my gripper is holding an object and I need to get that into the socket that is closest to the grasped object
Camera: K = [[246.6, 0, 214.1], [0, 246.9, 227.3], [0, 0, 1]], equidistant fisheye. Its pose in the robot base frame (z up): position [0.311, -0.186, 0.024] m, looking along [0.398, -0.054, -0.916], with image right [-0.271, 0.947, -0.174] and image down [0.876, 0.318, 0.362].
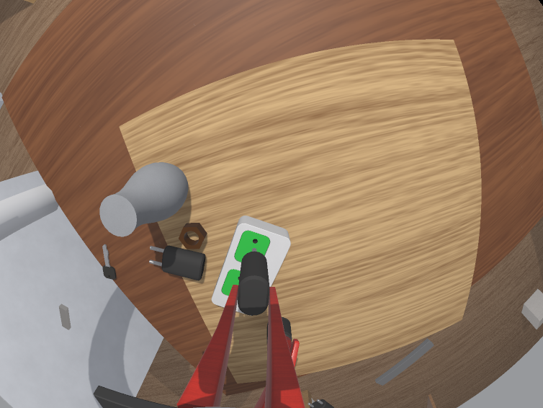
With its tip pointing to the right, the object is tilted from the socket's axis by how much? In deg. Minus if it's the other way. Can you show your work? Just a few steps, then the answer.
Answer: Tip at [253, 259]
50 mm back along its center line: [253, 286]
If it were straight, that would be at [251, 291]
The difference has a component of 1.7 px to the right
At about 1.34 px/mm, that's 1.7 / 1.34 = 1.3 mm
Its back end leans asin(1.3 / 50) = 1° that way, so its tip points to the left
Answer: -1

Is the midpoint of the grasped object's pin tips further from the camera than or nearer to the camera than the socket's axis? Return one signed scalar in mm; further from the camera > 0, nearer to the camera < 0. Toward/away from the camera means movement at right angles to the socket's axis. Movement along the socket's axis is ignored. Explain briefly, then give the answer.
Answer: Tip at [253, 259], socket at [251, 249]
Gap along the axis ≈ 20.5 mm
Pushed straight in, it lands at [254, 249]
Its miss has a component of 0.2 px further from the camera
Scale that way ≈ 0.9 px/mm
Offset = 0.2 / 0.9 = 0.2 mm
Answer: 0.2

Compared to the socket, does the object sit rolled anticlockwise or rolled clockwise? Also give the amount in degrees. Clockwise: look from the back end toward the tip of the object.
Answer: anticlockwise, 17°

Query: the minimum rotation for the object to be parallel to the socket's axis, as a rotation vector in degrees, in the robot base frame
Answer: [0, 5, 0]

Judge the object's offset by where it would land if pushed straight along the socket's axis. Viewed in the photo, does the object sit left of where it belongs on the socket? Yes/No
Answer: No

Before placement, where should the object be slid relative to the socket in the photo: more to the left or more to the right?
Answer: It should be slid more to the left.

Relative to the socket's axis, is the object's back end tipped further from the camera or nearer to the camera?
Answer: nearer

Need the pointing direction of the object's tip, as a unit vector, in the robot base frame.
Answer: [0.08, 0.00, -1.00]

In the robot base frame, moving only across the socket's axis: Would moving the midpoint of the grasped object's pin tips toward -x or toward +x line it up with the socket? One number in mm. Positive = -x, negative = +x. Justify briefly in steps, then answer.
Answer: Move to the right ≈ -2.6 mm, along [-0.28, 0.96, 0.00]
Move further from the camera ≈ -0.2 mm, along [0.96, 0.28, 0.00]
x: -2.6 × -0.28 + -0.2 × 0.96 = 0.5 mm
Answer: -0.5

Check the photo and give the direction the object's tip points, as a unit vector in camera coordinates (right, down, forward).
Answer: [0.15, -0.29, 0.95]

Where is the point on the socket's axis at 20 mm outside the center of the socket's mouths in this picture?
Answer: [251, 258]
